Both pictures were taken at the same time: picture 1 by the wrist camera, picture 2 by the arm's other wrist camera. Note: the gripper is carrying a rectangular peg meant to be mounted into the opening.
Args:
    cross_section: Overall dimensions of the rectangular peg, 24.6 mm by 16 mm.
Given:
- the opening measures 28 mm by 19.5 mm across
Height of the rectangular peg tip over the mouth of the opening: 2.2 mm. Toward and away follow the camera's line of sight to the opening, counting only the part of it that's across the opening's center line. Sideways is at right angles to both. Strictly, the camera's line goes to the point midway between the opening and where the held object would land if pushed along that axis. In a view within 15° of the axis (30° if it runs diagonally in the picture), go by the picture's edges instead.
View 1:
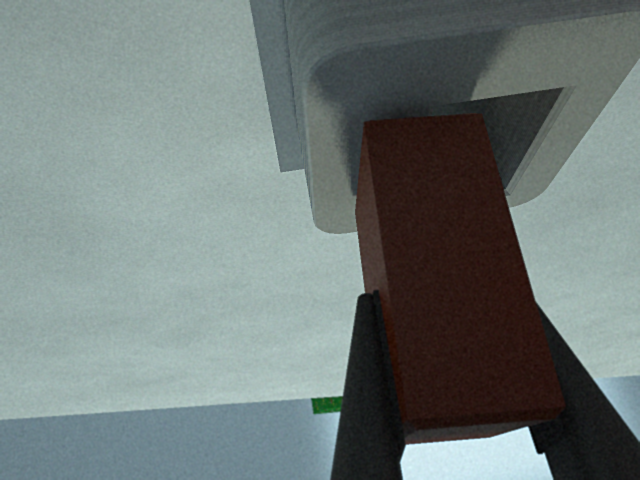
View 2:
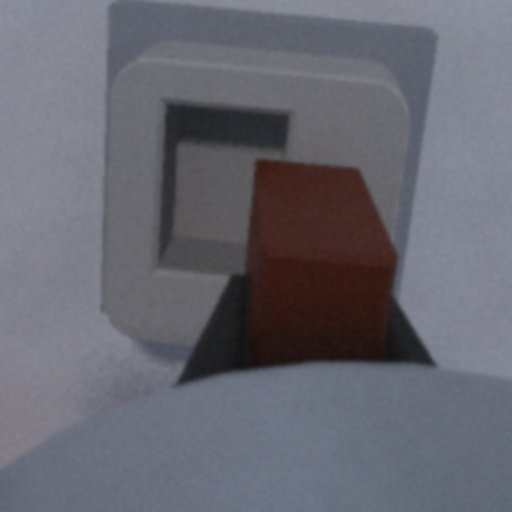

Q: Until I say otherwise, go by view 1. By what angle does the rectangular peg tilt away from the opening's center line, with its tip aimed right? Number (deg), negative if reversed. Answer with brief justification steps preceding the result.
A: Tip at (408, 164)
30 mm back along its center line: (444, 353)
If it were straight, that would be at (462, 351)
The difference has a component of 17.8 px left
At about 7.76 px/mm, that's 17.8 / 7.76 = 2.3 mm
Its back end leans asin(2.3 / 30) = 4° that way, so its tip points right
Answer: +4
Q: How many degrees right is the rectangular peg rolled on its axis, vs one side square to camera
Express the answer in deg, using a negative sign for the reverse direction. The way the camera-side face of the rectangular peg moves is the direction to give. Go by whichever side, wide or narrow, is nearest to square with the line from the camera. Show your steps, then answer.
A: Across its tip, its midline runs from (364, 167) to (452, 161)
Square to the camera, that would run from (364, 173) to (453, 154)
So it's rolled about 14° right
Answer: +14
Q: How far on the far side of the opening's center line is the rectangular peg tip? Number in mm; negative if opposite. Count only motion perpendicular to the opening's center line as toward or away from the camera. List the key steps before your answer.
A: View 1: tip at (408, 164), opening at (477, 158)
View 2: tip at (297, 235), opening at (220, 196)
Let g be the gap along the axis, d the offset away from view 1's camera, and s the offset to the right in view 1
s ≈ -10.5 mm
In view 1 it looks -3.0 mm out along the axis: 0.86 g + 0.5 d + 0.03 s = -3.0
In view 2 it looks 1.8 mm out along the axis: 0.31 g - 0.78 d + 0.55 s = 1.8
Solving: g = 2.1 mm, d = -8.9 mm
Answer: -8.9
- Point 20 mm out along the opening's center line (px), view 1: (516, 265)
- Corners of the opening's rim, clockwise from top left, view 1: (435, 110), (567, 91), (507, 193), (409, 208)
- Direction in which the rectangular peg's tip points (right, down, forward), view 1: [-0.08, -0.89, 0.45]
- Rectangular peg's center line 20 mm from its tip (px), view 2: (306, 284)
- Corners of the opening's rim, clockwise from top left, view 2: (164, 104), (289, 116), (273, 282), (156, 270)
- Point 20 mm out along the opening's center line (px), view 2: (206, 238)
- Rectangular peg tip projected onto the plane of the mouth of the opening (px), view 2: (298, 231)
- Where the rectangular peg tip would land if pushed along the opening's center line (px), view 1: (405, 153)
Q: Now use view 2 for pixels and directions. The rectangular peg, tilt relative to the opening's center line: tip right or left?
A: Left
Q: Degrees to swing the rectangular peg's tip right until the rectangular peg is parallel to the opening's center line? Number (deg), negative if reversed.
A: +5
